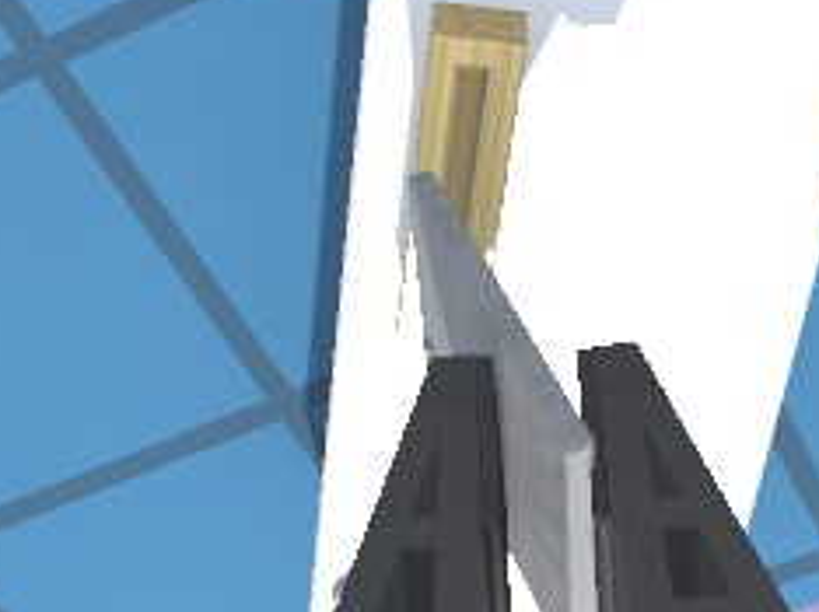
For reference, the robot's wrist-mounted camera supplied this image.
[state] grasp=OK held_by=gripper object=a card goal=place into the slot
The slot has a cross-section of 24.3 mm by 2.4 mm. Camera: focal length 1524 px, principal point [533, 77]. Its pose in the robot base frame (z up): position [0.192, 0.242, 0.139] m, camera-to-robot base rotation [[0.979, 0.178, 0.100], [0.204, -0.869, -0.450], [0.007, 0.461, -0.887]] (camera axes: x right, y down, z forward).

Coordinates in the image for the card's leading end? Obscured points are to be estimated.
[428, 283]

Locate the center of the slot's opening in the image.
[457, 196]

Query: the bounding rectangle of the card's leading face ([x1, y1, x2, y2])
[405, 168, 449, 387]

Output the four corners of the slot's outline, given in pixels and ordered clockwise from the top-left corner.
[460, 70], [489, 74], [455, 311], [429, 308]

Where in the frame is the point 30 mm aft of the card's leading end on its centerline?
[572, 547]

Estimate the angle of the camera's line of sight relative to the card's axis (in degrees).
44°

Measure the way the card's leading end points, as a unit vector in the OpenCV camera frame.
[-0.39, -0.51, 0.77]

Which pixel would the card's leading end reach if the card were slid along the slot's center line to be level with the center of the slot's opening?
[432, 247]

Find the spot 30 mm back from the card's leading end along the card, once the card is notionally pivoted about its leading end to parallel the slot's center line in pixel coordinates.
[404, 541]

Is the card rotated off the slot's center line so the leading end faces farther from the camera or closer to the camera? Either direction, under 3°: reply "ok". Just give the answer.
closer

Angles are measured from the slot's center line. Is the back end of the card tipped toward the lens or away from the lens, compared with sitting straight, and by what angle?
Away from the lens, 4°

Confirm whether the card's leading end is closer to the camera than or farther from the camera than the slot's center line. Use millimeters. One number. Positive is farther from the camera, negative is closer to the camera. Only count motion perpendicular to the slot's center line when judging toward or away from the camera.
5.4

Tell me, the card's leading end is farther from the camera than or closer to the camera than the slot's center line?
farther

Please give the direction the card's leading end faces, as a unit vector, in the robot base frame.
[-0.39, 0.02, -0.92]

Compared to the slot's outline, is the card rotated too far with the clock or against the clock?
against

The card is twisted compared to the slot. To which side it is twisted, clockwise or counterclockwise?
Counterclockwise

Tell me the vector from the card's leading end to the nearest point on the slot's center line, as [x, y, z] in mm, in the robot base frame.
[1.3, 5.6, 0.0]

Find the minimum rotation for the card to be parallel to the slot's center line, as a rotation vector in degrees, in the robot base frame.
[-1, -23, 0]

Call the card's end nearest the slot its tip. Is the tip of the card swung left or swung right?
It's swung left.

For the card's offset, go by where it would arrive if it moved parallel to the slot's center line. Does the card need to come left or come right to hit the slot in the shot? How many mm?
Right, 1.9 mm

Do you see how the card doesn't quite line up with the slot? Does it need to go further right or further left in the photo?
It needs to go further right.

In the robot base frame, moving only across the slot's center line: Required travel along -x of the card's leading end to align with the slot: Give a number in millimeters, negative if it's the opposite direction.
-1.3
